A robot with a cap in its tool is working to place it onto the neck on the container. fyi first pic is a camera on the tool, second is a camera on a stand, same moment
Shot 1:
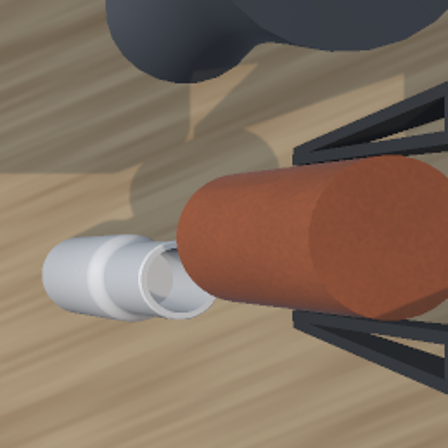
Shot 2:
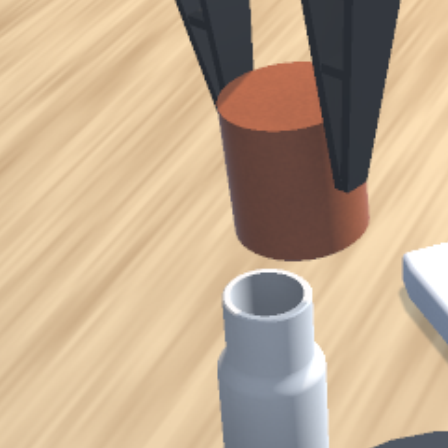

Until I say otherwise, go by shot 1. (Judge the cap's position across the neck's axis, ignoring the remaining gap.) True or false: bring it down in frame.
True
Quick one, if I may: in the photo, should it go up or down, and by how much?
Down, 8.0 mm
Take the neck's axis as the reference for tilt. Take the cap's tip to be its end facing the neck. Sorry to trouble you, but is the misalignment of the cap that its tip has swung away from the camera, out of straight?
No
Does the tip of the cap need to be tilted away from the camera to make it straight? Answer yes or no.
yes
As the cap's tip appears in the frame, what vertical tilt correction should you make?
Tip tilted down
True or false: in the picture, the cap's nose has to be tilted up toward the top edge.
False
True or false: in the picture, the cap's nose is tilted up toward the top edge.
True
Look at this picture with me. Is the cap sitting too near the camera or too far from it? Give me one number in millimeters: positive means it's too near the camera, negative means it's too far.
+1.7 mm
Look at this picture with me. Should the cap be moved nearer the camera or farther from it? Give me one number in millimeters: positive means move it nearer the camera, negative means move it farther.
-1.7 mm
